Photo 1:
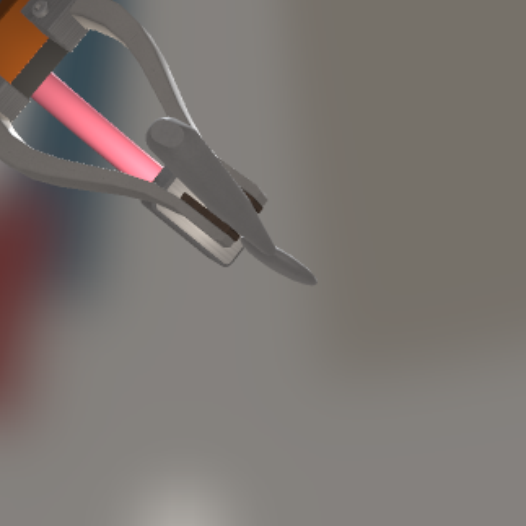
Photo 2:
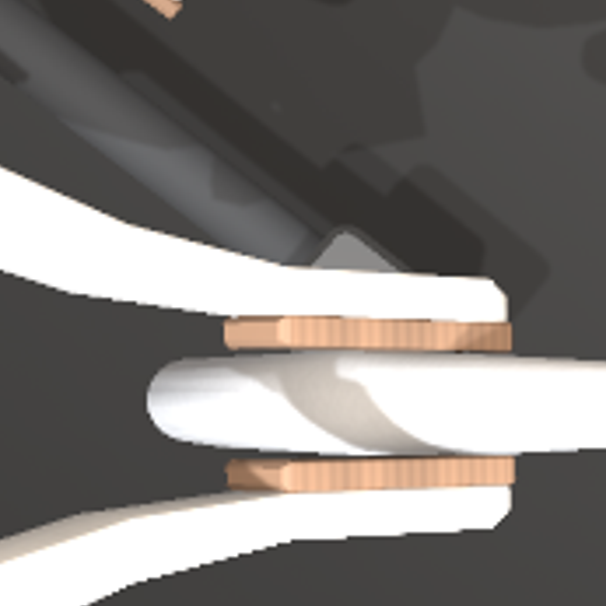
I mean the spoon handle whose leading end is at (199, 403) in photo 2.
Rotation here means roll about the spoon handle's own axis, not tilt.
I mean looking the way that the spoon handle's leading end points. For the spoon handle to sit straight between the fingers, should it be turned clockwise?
no
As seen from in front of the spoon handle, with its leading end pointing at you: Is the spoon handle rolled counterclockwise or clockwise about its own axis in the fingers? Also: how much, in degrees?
counterclockwise, 10°
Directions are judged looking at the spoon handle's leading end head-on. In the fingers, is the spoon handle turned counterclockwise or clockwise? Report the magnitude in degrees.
counterclockwise, 10°
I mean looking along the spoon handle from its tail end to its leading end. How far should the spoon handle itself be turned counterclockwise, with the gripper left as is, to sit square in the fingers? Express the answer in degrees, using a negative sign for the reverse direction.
10
